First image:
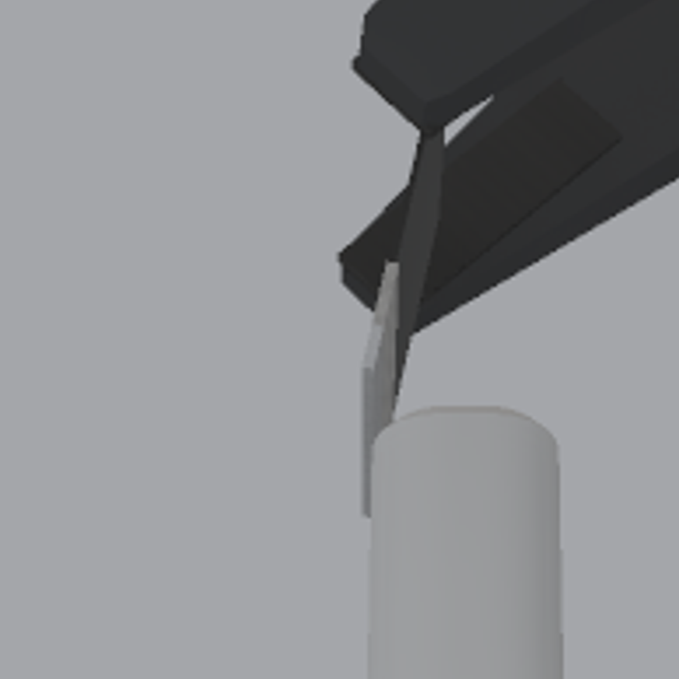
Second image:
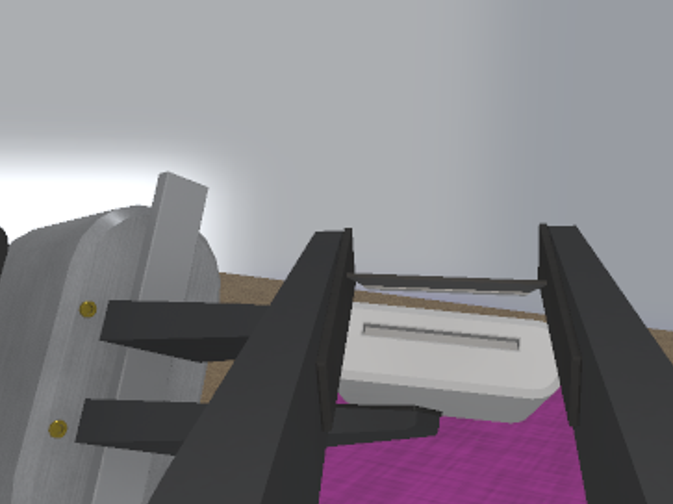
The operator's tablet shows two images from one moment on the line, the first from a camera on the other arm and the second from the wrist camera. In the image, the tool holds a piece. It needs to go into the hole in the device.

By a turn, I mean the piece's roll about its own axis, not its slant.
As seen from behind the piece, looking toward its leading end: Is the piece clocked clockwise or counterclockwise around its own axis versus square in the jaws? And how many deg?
3° clockwise

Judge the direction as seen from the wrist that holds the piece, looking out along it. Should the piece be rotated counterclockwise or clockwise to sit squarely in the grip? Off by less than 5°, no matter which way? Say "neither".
neither

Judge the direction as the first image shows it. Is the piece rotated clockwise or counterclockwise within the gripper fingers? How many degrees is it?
3° counterclockwise

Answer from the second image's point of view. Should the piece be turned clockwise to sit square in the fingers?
no
